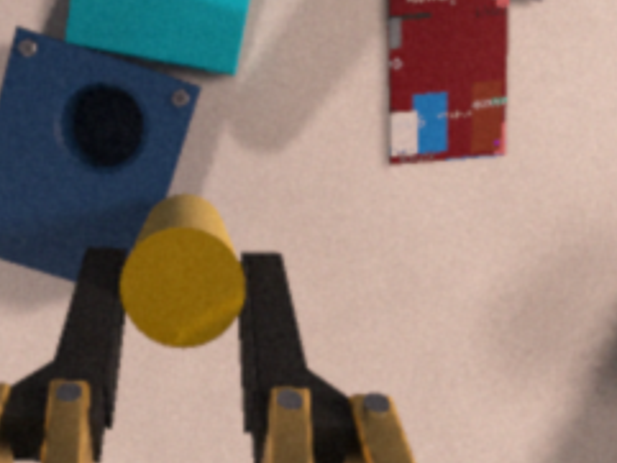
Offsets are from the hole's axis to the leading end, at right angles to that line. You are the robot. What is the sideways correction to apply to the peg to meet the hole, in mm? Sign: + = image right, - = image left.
-26.7 mm
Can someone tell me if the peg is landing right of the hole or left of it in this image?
It's landing right of it.
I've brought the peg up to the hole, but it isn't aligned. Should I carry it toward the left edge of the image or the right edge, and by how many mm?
The left edge, 26.7 mm
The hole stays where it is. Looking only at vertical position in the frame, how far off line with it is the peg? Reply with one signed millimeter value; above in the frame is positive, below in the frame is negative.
-33.8 mm
